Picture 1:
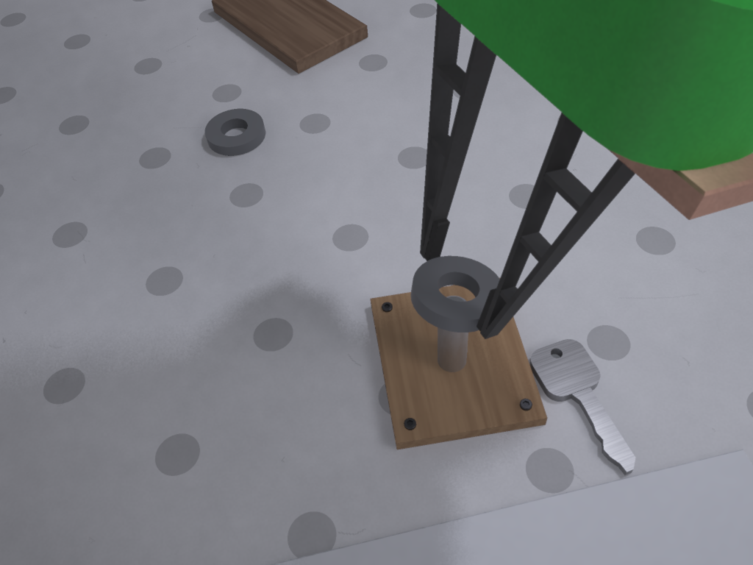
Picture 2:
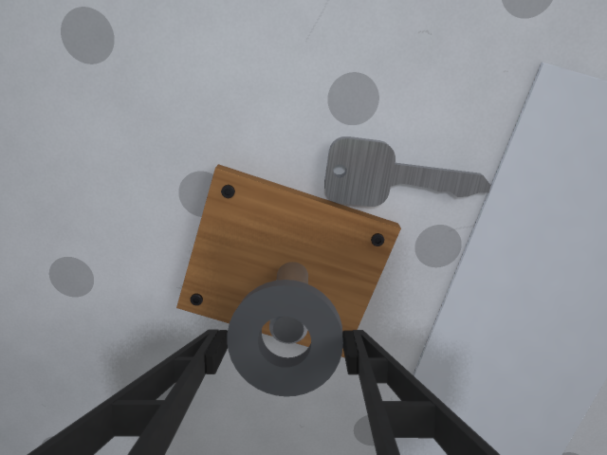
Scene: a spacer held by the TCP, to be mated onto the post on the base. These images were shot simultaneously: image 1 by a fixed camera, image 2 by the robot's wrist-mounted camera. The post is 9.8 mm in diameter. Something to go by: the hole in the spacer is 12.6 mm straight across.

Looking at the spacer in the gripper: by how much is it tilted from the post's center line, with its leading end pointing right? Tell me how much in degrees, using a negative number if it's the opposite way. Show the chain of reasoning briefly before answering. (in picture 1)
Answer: Leading end at x=455, y=299
10 mm back along its center line: x=461, y=275
If it were straight, that would be at x=456, y=278
The difference has a component of 4.5 px right
At about 3.47 px/mm, that's 4.5 / 3.47 = 1.3 mm
Its tail end leans asin(1.3 / 10) = 7° that way, so its leading end points left
Final answer: -7
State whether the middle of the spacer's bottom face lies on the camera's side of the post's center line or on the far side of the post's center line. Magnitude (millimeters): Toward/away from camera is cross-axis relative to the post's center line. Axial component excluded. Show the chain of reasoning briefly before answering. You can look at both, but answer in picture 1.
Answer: Picture 1: leading end at x=455, y=299, post at x=453, y=306
Picture 2: leading end at x=287, y=333, post at x=288, y=329
Let g be the gap along the axis, d the offset away from picture 1's camera, and s the offset to the right in picture 1
s ≈ 0.5 mm
In picture 1 it looks 2.1 mm out along the axis: 0.59 g + 0.81 d = 2.1
In picture 2 it looks 1.0 mm out along the axis: 0.53 g - 0.4 d - 0.75 s = 1.0
Solving: g = 2.9 mm, d = 0.5 mm
Final answer: far side, 0.5 mm
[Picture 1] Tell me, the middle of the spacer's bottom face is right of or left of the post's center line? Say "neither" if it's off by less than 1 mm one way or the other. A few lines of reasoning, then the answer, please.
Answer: Leading end at x=455, y=299, post at x=453, y=306
Gap along the axis ≈ 2.9 mm
Pushed straight on, it lands at x=455, y=305
Its miss has a component of 1.6 px right
Scale that way ≈ 3.31 px/mm
Offset = 1.6 / 3.31 = 0.5 mm
Final answer: neither
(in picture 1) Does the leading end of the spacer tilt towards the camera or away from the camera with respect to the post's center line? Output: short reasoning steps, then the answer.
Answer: If it were straight, the spacer would be seen about 37° from end-on
It's seen about 46° from end-on
Its tail end leans 46 - 37 = 9° away from the camera, so its leading end points towards the camera
Final answer: towards
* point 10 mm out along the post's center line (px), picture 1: x=454, y=286
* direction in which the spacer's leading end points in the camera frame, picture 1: [-0.08, 0.72, 0.69]
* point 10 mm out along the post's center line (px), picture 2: x=286, y=352
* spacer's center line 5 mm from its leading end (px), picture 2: x=284, y=341
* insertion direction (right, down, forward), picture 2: [0.01, -0.34, 0.94]
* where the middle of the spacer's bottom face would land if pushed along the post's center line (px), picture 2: x=287, y=327
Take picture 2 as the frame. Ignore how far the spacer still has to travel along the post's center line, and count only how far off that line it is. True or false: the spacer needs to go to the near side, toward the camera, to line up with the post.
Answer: False
